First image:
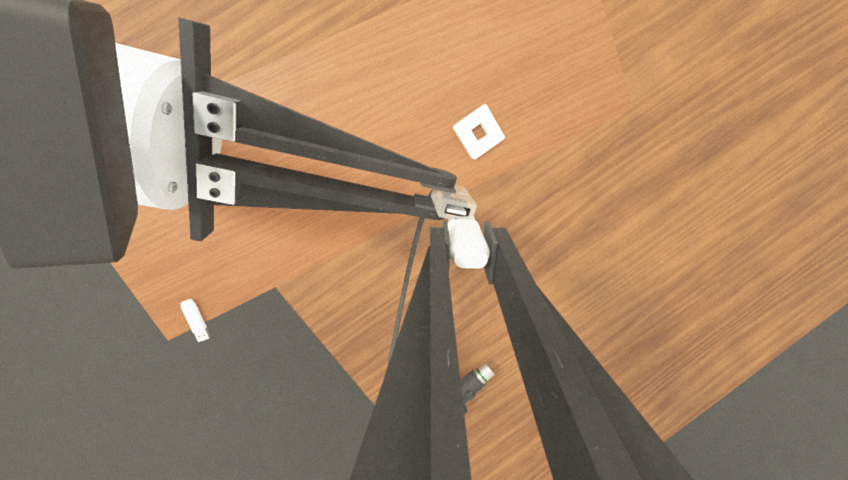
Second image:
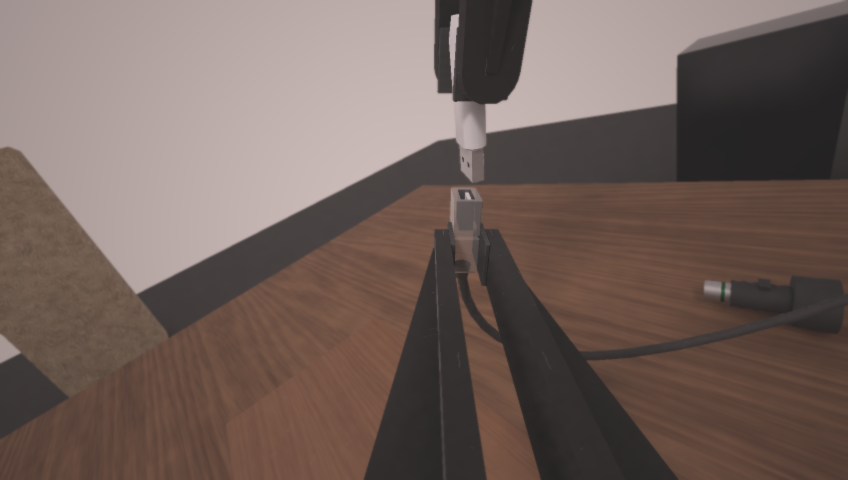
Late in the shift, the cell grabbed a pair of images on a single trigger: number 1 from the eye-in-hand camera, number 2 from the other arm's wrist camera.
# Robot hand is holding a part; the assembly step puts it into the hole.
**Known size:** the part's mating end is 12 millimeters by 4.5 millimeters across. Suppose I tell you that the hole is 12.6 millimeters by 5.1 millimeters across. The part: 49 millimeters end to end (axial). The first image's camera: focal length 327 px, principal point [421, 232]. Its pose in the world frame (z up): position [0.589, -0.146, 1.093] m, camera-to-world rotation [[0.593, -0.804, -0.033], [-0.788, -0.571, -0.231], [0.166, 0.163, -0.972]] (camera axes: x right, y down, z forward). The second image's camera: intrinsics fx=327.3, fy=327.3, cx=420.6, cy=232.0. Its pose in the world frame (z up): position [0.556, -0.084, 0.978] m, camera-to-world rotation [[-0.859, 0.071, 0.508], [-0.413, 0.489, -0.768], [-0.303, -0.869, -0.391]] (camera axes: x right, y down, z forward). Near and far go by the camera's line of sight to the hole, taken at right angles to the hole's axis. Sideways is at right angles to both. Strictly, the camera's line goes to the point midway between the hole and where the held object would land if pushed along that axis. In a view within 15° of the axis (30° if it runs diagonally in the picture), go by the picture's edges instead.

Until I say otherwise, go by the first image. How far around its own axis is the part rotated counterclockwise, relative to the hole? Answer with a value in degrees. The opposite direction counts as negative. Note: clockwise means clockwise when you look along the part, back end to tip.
14
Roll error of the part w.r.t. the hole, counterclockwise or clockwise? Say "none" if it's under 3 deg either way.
Counterclockwise
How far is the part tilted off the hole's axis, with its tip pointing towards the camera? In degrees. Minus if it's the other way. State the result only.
-13
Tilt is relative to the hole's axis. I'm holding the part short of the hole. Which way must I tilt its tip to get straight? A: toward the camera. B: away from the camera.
A
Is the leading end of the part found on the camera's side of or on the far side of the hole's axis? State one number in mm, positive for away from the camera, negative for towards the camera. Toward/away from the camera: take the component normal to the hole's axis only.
2.1
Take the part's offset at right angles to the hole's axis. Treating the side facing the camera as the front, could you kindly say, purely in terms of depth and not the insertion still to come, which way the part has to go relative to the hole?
Toward the front
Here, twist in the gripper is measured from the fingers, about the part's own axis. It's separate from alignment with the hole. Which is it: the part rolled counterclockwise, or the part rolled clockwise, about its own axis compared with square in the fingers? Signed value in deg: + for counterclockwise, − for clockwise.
0
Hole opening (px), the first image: [457, 210]
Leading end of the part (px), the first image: [461, 220]
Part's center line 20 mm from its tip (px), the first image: [464, 233]
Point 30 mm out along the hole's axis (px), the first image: [472, 239]
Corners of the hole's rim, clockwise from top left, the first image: [446, 203], [471, 208], [468, 217], [443, 213]
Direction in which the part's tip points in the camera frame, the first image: [0.05, -0.29, 0.95]
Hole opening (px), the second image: [466, 194]
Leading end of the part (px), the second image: [472, 175]
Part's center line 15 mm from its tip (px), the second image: [470, 135]
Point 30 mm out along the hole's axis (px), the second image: [470, 107]
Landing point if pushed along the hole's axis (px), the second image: [471, 193]
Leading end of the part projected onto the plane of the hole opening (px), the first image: [458, 214]
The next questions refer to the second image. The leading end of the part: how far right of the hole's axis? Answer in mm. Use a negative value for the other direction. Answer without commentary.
1.9
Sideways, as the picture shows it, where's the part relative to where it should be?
Too far right
